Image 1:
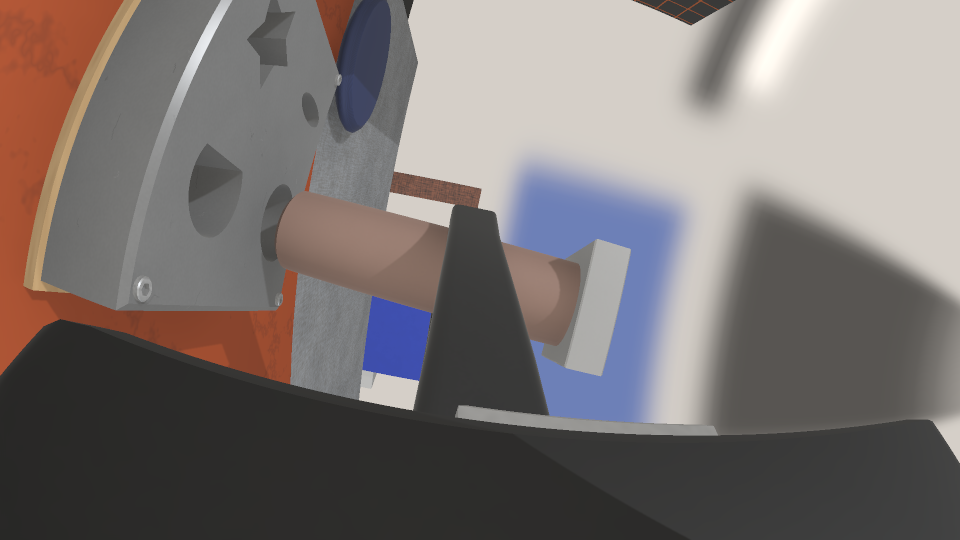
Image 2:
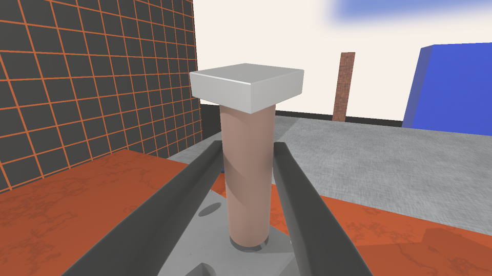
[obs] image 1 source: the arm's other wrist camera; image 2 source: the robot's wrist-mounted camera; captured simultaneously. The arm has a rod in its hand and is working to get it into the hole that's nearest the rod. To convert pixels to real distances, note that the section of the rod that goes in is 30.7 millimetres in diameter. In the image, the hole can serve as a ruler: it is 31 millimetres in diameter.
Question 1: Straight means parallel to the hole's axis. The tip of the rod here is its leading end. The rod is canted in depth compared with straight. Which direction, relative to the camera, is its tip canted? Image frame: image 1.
Away from the camera
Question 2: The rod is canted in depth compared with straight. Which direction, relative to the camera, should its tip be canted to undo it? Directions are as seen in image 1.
Toward the camera
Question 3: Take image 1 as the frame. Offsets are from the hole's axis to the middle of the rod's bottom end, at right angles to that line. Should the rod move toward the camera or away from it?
away
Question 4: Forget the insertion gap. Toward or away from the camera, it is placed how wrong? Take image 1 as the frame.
Too much toward the camera
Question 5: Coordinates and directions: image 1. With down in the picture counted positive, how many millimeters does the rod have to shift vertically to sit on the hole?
-1.2 mm
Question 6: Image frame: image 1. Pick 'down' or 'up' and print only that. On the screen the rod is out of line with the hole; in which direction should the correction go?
up
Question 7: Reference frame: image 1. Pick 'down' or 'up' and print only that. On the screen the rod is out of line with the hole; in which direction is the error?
down
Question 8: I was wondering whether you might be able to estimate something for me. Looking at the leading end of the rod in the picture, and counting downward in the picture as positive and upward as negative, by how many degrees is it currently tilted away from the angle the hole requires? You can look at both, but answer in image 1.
-4°
